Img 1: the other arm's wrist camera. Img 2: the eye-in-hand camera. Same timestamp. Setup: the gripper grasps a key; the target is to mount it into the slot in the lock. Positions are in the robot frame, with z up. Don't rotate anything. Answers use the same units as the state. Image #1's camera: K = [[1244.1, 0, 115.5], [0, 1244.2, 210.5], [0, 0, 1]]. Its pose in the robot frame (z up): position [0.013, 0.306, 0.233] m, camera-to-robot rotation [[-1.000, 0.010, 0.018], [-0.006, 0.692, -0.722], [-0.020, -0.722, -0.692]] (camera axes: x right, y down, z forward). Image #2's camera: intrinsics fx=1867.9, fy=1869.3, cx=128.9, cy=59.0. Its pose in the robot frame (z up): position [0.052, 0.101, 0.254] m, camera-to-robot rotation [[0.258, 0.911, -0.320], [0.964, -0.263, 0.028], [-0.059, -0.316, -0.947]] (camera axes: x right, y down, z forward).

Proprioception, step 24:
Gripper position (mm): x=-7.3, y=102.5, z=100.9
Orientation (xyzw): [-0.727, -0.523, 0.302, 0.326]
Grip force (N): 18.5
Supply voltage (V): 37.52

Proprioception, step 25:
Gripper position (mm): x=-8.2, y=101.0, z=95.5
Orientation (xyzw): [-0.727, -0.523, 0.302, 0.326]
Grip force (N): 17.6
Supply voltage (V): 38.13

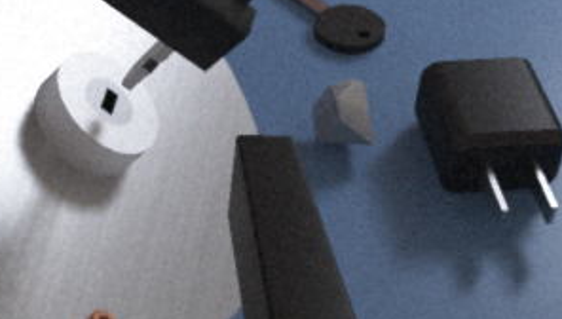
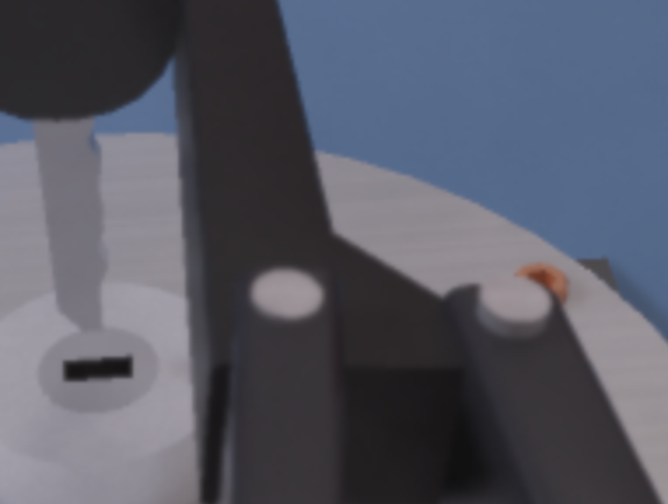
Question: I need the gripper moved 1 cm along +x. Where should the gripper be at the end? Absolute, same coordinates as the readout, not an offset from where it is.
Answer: x=1.8, y=101.0, z=95.5
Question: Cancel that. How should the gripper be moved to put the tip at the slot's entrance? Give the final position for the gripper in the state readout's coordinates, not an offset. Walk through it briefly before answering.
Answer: Now at x=-8.2, y=101.0, z=95.5
Move by x=3.8, y=-0.9, z=-5.0
x: -8.2 + 3.8 = -4.4
y: 101.0 - 0.9 = 100.1
z: 95.5 - 5.0 = 90.5
Final answer: x=-4.4, y=100.1, z=90.5
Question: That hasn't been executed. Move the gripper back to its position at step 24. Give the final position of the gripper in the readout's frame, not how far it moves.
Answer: x=-7.3, y=102.5, z=100.9
